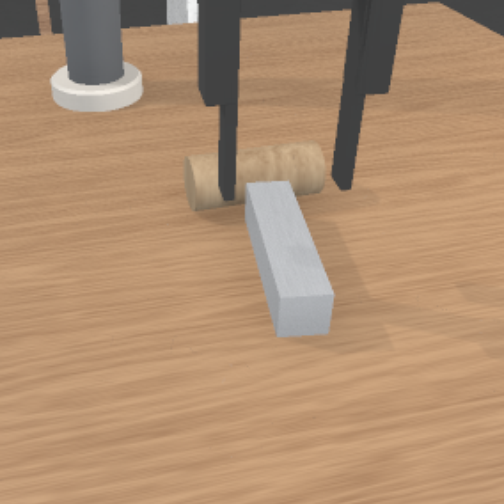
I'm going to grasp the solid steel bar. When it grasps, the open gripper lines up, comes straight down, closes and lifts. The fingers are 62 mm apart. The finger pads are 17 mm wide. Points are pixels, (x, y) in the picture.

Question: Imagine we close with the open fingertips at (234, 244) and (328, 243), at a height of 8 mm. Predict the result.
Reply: It's held firmly, and lifts cleanly.
